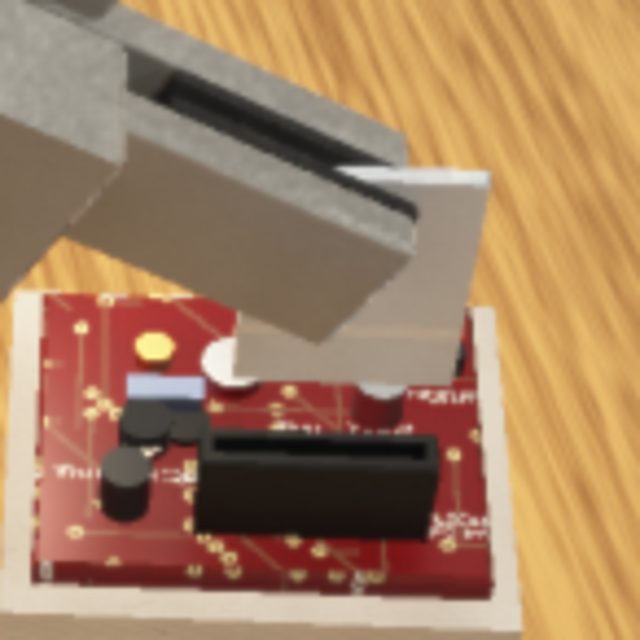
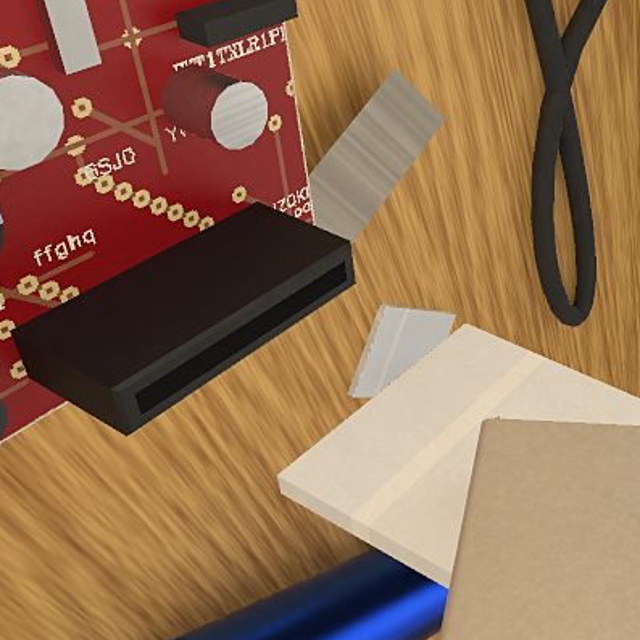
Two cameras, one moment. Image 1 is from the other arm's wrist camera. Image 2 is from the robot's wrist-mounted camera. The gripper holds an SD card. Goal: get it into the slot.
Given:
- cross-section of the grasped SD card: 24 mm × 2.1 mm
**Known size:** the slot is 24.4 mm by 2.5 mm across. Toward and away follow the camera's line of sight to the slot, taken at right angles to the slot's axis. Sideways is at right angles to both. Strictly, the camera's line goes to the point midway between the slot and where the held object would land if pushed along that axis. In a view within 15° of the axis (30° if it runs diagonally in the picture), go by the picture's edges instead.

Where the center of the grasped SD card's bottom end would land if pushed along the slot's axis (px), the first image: (328, 459)
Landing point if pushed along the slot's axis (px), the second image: (262, 340)
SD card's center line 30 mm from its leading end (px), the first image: (369, 186)
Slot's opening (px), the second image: (252, 330)
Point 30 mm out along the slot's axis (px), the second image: (512, 460)
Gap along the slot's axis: 14.8 mm
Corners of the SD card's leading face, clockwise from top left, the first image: (231, 366), (450, 373), (451, 388), (231, 380)
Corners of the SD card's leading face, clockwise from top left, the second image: (275, 474), (464, 322), (464, 338), (279, 492)
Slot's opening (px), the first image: (320, 447)
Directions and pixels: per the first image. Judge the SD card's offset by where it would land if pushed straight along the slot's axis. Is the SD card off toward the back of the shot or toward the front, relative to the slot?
Toward the front
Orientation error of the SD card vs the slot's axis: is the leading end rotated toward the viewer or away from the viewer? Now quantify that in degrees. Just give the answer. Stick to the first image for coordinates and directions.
Toward, 0.6°
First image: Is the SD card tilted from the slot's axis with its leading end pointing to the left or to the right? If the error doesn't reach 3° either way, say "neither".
neither
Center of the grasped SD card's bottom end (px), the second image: (380, 399)
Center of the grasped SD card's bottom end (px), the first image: (341, 377)
